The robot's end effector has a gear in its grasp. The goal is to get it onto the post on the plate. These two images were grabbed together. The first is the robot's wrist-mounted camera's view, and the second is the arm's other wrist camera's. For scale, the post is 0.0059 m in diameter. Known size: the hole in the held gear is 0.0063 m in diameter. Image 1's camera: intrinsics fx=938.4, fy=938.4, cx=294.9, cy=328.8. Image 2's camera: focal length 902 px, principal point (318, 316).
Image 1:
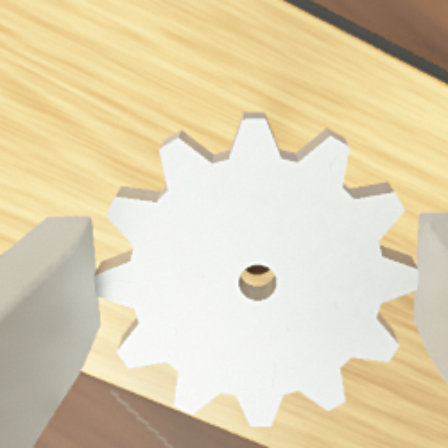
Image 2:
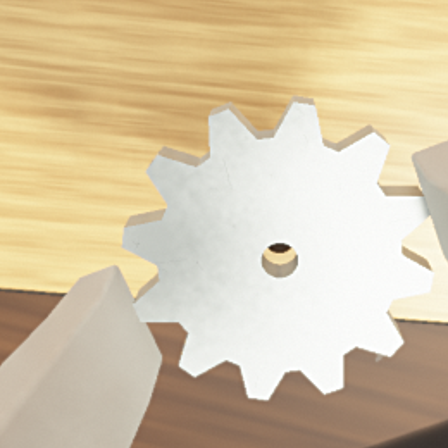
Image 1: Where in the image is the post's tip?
(257, 261)
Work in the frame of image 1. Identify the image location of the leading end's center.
(257, 268)
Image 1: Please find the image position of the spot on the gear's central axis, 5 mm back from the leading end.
(257, 278)
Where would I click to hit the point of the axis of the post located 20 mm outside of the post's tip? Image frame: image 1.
(258, 300)
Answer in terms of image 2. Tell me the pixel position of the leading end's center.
(279, 247)
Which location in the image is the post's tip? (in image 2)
(279, 239)
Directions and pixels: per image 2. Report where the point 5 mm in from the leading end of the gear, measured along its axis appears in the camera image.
(279, 256)
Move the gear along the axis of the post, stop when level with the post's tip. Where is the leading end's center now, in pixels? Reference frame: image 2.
(279, 239)
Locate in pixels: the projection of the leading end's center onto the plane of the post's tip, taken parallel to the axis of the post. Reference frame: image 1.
(257, 260)
